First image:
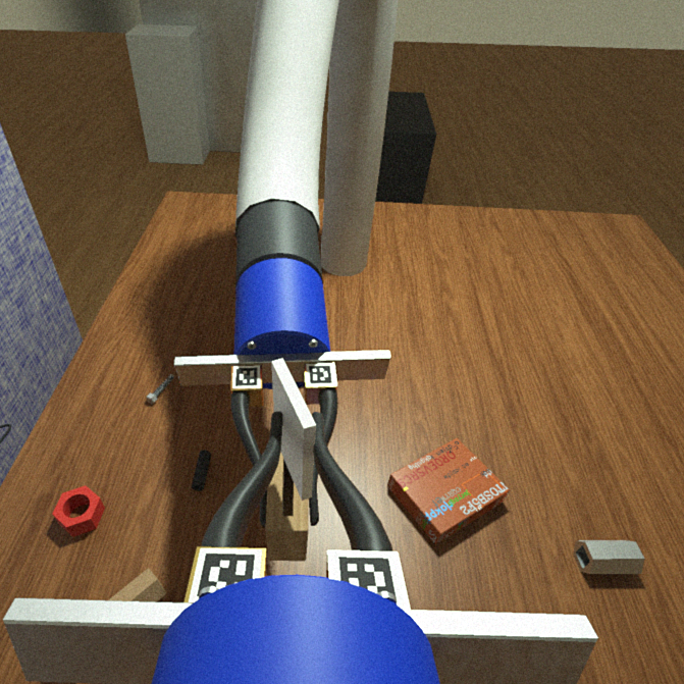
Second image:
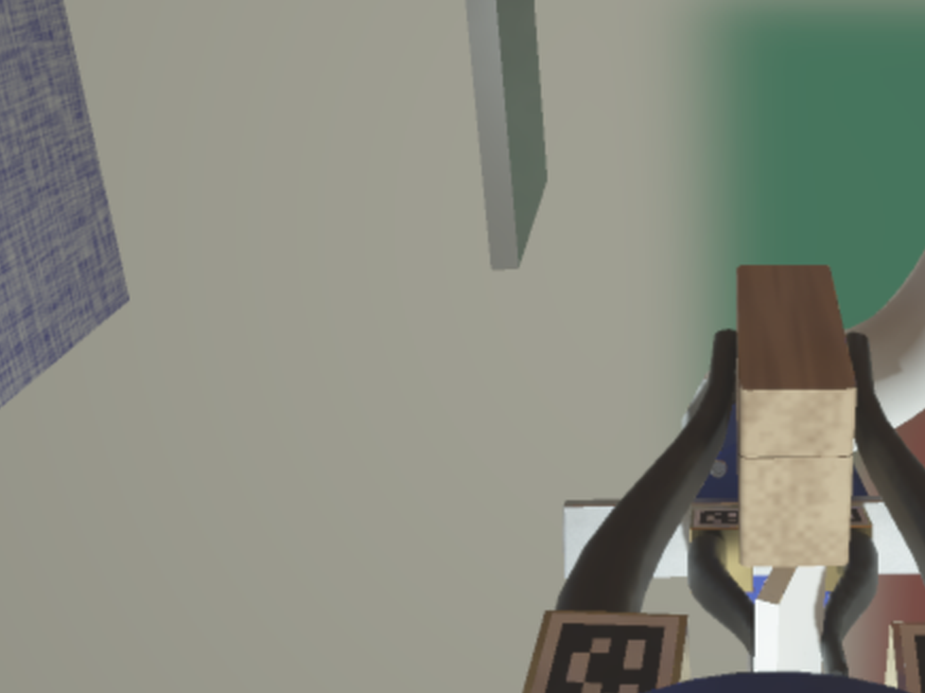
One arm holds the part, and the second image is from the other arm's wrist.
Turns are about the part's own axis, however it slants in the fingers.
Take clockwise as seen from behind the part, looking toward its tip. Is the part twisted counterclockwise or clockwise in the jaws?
Counterclockwise

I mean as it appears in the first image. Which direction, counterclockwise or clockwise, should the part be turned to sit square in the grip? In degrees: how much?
Clockwise, 22°
